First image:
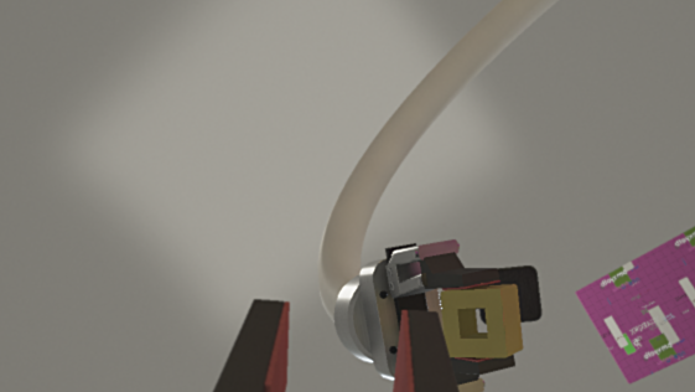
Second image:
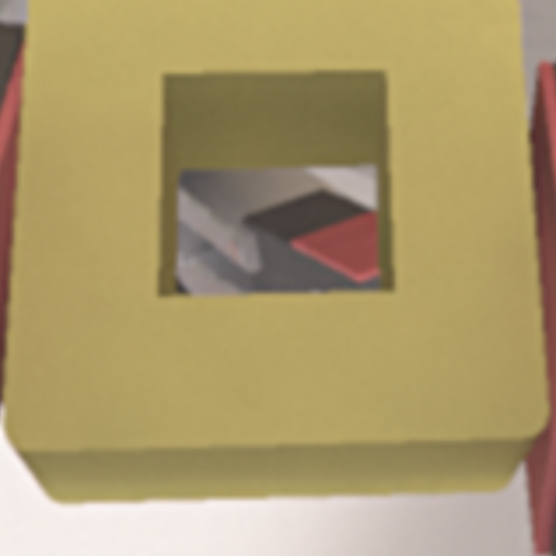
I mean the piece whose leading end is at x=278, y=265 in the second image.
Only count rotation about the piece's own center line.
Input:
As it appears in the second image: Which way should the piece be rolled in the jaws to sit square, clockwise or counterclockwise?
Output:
Clockwise

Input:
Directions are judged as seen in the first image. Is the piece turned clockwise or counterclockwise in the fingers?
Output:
Clockwise

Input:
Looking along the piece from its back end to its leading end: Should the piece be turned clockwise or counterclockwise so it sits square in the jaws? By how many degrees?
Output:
Clockwise, 4.6°

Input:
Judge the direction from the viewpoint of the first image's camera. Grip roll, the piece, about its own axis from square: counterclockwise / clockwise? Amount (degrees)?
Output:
Clockwise, 4.6°
